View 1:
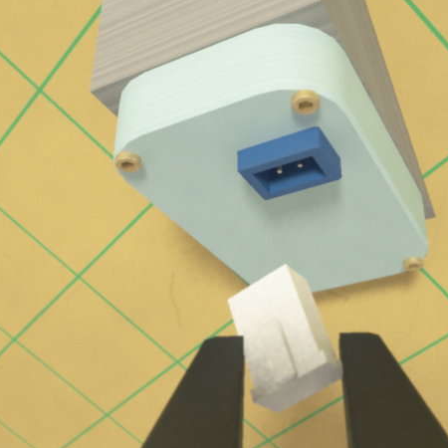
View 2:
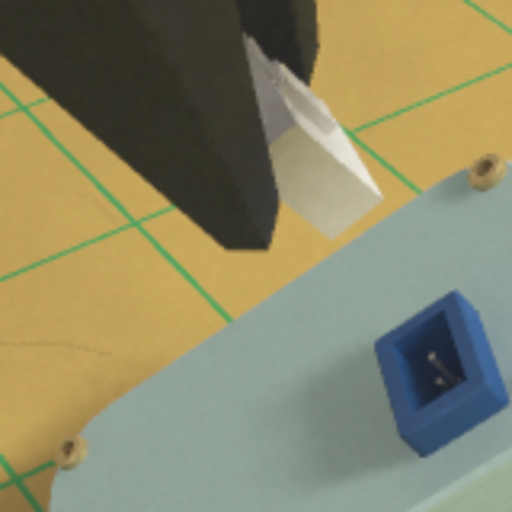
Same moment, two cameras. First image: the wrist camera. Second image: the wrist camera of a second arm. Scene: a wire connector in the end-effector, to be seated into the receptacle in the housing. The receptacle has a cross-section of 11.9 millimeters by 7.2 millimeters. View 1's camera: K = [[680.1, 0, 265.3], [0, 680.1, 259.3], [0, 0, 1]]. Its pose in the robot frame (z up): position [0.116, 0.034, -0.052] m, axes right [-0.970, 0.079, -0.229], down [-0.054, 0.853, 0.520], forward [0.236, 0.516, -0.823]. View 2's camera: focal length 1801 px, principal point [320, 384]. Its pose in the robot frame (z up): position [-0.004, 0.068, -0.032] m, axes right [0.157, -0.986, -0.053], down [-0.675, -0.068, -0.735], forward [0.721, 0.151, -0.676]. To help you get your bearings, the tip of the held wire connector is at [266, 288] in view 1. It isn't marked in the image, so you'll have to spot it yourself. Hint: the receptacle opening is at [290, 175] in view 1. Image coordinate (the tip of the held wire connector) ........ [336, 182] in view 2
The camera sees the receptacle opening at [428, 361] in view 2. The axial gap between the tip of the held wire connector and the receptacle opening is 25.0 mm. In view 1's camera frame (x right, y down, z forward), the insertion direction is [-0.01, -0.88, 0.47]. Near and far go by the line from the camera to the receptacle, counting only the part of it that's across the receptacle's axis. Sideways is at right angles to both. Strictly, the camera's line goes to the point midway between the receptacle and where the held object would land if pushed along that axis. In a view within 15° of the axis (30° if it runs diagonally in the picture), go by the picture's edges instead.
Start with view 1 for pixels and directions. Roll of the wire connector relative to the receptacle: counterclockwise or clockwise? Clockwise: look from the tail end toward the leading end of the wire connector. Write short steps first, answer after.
Across its leading end, its midline runs from [238, 305] to [295, 270]
Matched to the receptacle, that would run from [237, 304] to [297, 271]
So it's rolled about 5° counterclockwise
=> Counterclockwise
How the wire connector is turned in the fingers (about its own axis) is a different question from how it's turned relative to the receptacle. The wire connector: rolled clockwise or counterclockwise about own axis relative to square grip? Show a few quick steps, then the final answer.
Across its leading end, its midline runs from [238, 305] to [295, 270]
Square in the fingers, that would run from [232, 297] to [300, 279]
So it's rolled about 30° counterclockwise
=> Counterclockwise
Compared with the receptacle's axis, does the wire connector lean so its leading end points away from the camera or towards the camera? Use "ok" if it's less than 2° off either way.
Away
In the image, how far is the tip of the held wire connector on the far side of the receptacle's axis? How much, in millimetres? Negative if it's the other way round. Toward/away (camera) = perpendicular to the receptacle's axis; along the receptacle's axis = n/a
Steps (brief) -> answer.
View 1: leading end at [266, 288], receptacle at [290, 175]
View 2: leading end at [336, 182], receptacle at [428, 361]
Let g be the gap along the axis, d the offset away from view 1's camera, and s the offset to the right in view 1
s ≈ -4.5 mm
In view 1 it looks 18.0 mm out along the axis: 0.82 g + 0.57 d + 0.01 s = 18.0
In view 2 it looks 6.1 mm across the axis (right is positive): -0.73 d - 0.68 s = 6.1
Solving: g = 24.9 mm, d = -4.2 mm
=> -4.2
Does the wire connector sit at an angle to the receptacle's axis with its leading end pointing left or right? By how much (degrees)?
15° left
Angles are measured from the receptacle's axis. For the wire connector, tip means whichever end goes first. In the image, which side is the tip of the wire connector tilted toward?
Left
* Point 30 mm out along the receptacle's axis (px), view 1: [295, 326]
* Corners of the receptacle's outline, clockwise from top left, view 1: [252, 174], [312, 155], [327, 176], [269, 193]
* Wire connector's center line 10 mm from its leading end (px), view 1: [284, 340]
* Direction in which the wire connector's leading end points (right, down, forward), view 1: [-0.28, -0.77, 0.57]
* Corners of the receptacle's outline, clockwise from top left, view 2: [390, 343], [443, 309], [467, 379], [412, 414]
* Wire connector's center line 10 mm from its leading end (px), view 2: [286, 139]
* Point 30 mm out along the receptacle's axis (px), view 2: [265, 196]
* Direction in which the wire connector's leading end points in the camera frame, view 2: [0.49, 0.32, 0.81]
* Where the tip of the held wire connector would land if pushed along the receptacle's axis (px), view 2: [465, 319]
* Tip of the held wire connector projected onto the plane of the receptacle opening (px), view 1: [264, 162]
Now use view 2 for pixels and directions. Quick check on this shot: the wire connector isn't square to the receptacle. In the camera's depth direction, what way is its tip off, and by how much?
Away from the camera, 17°
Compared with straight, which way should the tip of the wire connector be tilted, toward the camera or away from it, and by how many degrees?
Toward the camera, 17°
